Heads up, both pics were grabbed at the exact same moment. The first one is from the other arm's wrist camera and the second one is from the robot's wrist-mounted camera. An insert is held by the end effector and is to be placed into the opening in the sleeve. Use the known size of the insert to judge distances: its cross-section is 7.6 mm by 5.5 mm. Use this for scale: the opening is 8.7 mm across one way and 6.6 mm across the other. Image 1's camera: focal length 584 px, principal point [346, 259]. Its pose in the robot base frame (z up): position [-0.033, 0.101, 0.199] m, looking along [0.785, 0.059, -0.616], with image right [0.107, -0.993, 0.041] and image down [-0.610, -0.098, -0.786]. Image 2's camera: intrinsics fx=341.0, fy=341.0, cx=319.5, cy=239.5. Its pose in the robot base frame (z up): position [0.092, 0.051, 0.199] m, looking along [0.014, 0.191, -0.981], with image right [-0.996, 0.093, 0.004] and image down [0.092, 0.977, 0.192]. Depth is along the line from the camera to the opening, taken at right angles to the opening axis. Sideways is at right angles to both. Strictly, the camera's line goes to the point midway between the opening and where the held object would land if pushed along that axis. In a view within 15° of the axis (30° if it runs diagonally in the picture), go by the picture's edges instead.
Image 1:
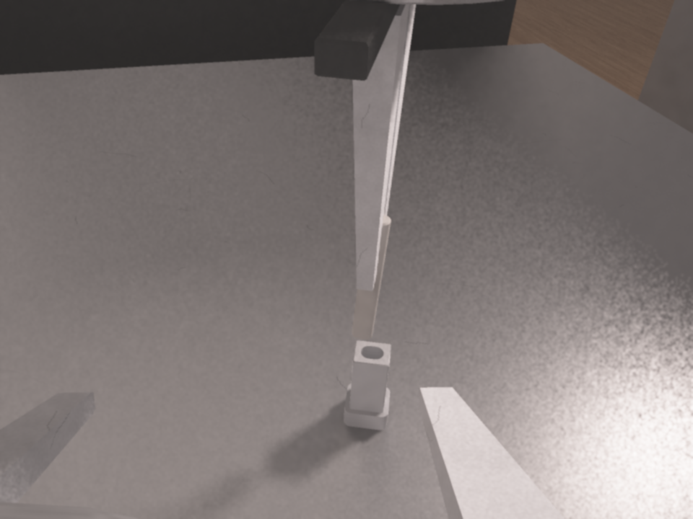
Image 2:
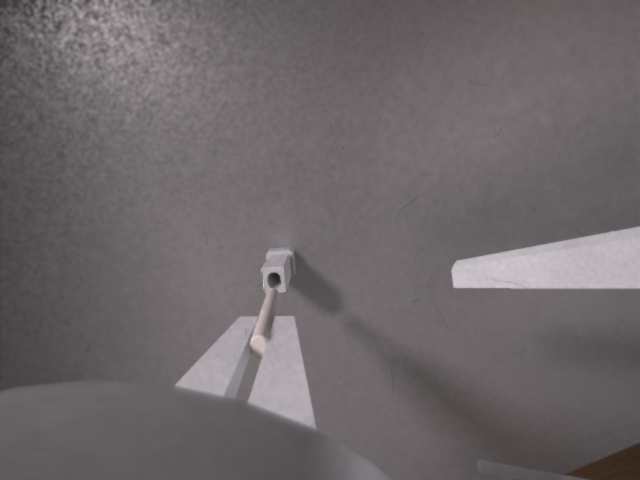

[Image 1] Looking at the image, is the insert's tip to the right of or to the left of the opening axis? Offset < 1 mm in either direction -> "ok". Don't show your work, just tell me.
left
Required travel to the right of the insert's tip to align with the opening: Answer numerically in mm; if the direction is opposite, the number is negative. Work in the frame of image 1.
+4.4
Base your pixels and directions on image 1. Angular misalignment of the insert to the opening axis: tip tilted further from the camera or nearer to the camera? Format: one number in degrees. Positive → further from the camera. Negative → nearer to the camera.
+3.0
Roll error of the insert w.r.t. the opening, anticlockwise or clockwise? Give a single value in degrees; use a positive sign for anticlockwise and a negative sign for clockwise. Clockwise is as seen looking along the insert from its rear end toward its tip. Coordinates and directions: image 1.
-3.8
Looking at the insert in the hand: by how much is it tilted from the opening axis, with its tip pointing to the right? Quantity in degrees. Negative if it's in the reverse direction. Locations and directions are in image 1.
-2.4
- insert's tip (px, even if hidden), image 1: [361, 334]
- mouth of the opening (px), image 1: [372, 352]
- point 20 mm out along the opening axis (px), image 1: [376, 313]
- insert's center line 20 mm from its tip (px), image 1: [367, 295]
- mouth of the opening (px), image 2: [274, 280]
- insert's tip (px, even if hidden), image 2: [273, 295]
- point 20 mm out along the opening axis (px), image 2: [268, 294]
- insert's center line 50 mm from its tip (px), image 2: [260, 341]
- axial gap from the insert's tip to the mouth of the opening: 9.2 mm
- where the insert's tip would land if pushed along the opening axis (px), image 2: [275, 289]
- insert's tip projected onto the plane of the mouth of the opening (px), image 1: [360, 351]
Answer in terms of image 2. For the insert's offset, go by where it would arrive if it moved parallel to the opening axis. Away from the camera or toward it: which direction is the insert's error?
Away from the camera.
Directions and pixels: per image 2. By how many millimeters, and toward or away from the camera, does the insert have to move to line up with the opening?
3.9 mm toward the camera.
